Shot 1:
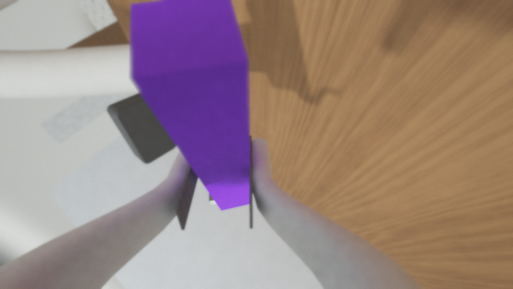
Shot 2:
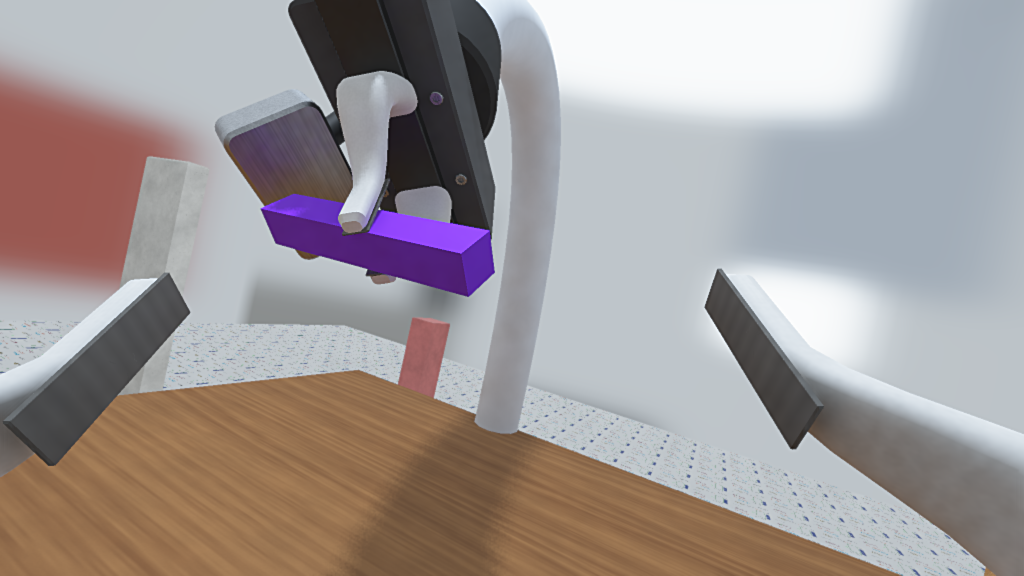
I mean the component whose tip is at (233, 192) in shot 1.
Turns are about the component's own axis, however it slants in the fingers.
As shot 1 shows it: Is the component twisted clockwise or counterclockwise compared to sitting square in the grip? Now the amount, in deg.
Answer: Counterclockwise, 12 degrees
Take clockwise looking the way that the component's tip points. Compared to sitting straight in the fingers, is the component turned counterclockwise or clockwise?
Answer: Counterclockwise
